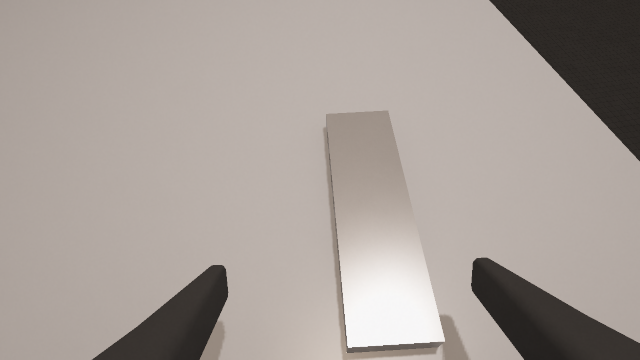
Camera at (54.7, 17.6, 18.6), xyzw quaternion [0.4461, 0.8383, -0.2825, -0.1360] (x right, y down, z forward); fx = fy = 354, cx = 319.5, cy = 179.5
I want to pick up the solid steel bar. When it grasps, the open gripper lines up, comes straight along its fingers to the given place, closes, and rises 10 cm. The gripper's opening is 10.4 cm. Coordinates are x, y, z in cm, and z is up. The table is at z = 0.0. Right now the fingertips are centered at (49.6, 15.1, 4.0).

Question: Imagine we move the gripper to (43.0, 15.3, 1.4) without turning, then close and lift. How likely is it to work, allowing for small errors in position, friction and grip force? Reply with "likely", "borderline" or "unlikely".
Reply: borderline

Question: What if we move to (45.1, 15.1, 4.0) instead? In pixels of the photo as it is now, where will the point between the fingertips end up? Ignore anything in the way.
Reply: (397, 203)

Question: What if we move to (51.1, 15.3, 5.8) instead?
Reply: (333, 295)

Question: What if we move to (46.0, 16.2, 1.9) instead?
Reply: (401, 246)
